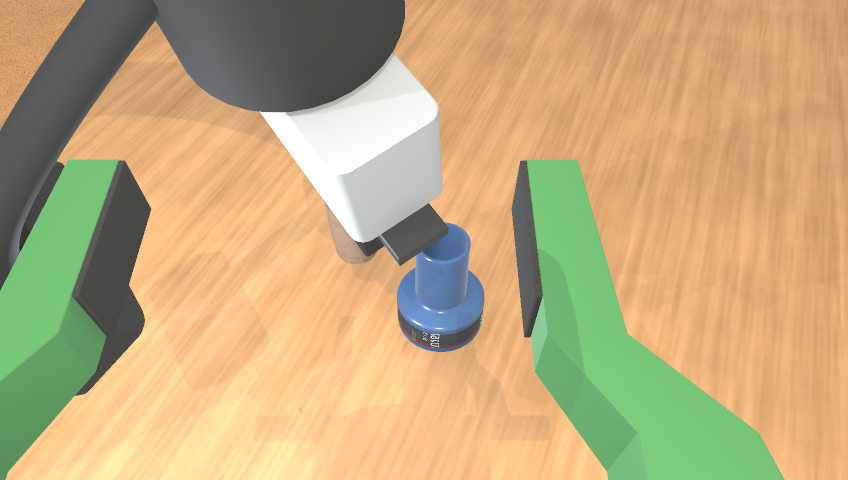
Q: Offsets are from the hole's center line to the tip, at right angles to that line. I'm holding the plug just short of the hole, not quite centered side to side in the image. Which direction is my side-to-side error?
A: Leftward.
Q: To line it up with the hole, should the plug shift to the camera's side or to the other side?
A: the other side
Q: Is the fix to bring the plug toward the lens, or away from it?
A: Away from the lens, 3.9 mm.
